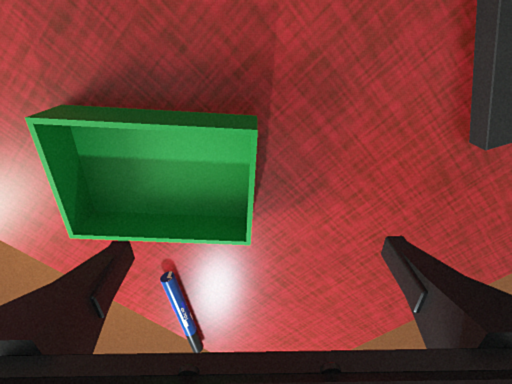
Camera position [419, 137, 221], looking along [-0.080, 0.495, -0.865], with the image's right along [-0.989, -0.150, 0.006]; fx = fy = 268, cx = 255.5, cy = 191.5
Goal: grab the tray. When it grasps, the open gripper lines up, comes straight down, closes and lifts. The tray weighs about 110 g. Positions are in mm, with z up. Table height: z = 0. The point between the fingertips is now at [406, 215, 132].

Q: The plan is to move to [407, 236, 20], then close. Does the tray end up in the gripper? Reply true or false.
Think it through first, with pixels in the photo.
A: Open fingertips: [186, 175] and [316, 173]
Their height above the table: 20 mm
Way in: clear.
The fingers overlap it by 20 mm from their tips.
Width at the pads: 3 mm
Once gripped, the pads press on it head-on.
Weight: about 110 g
Center of mass: [163, 175], 77 mm horizontally from the middle of where it's gripped
The pads can hold that.
Answer: true

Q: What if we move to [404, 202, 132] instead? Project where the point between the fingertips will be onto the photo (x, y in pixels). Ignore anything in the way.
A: [267, 224]

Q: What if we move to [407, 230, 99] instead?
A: [251, 226]

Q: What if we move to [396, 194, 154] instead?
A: [298, 249]

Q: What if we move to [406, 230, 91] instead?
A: [252, 218]
